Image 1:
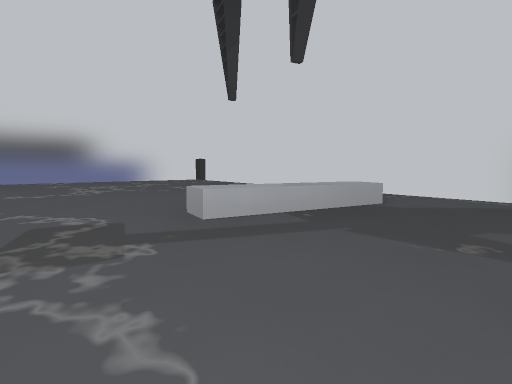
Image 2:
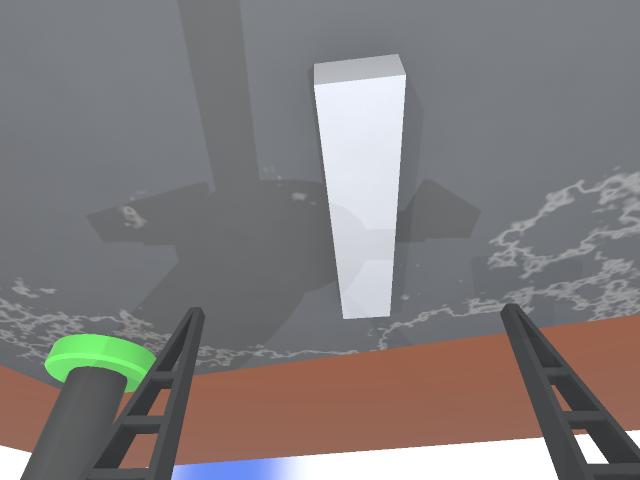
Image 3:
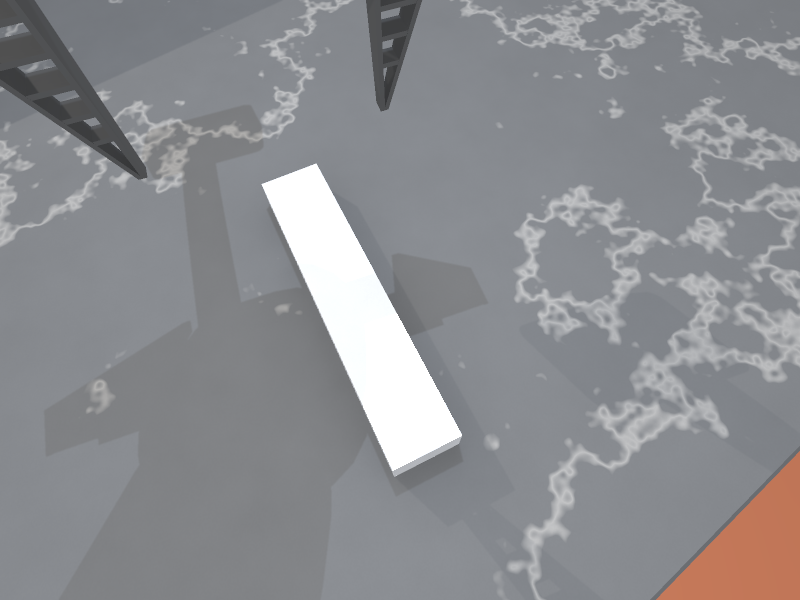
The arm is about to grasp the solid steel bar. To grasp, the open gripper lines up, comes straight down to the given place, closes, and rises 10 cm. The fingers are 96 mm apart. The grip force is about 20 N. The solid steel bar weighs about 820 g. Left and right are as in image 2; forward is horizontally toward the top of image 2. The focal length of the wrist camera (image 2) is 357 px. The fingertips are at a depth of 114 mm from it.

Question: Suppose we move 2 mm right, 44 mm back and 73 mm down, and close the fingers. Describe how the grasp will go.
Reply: It's held firmly, and lifts cleanly.

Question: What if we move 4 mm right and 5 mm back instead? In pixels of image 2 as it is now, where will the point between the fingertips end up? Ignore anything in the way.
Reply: (363, 317)

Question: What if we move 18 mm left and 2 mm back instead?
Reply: (297, 313)

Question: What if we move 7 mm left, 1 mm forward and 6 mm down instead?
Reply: (329, 292)

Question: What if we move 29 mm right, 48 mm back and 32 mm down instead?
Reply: (402, 302)

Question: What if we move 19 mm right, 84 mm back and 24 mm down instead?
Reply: (373, 351)

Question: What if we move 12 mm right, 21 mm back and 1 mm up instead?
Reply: (383, 341)

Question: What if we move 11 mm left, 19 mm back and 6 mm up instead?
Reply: (318, 353)

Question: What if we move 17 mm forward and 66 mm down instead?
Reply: (344, 147)
